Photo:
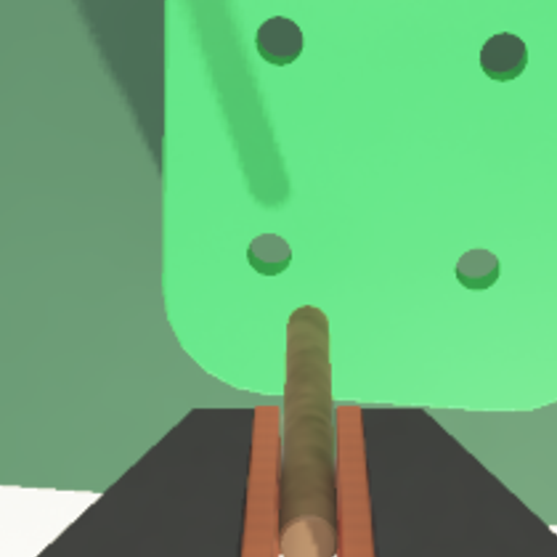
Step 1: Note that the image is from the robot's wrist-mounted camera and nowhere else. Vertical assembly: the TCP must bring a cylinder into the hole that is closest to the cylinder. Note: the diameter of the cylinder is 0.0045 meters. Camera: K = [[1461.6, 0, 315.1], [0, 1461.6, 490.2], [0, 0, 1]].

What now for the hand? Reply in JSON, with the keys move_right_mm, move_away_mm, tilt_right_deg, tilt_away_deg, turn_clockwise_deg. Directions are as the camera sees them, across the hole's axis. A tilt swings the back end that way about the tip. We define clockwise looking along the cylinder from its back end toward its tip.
{"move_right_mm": -5.4, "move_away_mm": -4.0, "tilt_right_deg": -2, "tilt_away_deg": 5, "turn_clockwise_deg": 0}
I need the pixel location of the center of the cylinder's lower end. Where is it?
(308, 324)
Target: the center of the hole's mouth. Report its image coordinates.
(269, 254)
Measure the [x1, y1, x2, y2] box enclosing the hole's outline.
[246, 232, 291, 275]
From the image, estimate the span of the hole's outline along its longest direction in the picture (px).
45 px
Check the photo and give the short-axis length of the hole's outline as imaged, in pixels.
42 px
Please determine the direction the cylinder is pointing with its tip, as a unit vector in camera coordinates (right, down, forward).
[0.00, -0.41, 0.91]
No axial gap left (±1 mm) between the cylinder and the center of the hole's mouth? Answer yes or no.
No
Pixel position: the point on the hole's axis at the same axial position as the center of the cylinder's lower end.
(263, 282)
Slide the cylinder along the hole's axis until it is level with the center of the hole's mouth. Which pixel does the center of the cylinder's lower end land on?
(311, 295)
